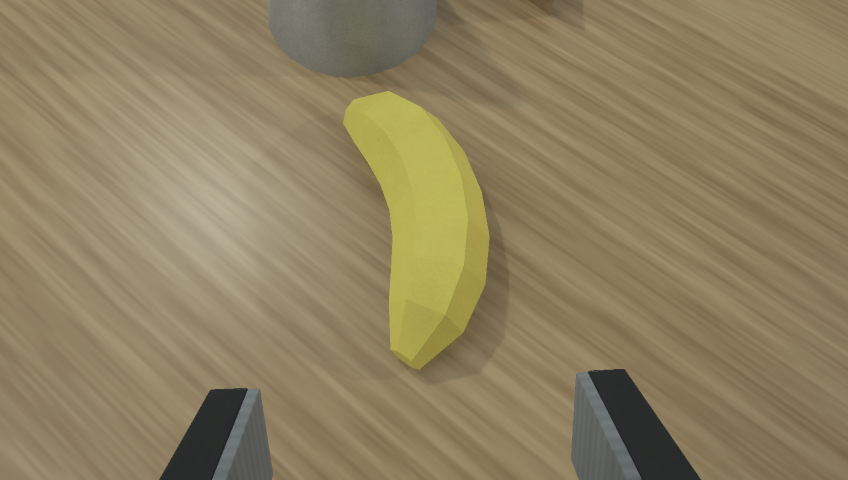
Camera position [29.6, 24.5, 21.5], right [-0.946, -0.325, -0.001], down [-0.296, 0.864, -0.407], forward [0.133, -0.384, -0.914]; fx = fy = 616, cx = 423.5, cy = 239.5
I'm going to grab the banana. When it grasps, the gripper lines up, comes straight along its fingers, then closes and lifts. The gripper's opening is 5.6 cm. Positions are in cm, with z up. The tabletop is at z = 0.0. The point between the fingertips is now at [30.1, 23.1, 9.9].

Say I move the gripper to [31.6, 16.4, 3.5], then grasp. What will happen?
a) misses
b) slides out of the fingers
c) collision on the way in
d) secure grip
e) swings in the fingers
b

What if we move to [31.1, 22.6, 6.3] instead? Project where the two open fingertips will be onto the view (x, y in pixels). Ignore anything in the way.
[275, 414] and [507, 402]

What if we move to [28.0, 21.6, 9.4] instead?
[405, 395] and [692, 380]

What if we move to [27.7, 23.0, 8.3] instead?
[395, 477] and [672, 462]

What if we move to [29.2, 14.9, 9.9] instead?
[453, 96] and [692, 86]

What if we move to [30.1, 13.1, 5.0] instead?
[437, 138] and [612, 130]

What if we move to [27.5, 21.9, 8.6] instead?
[422, 424] and [695, 410]

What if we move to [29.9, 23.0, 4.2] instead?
[326, 455] and [535, 444]
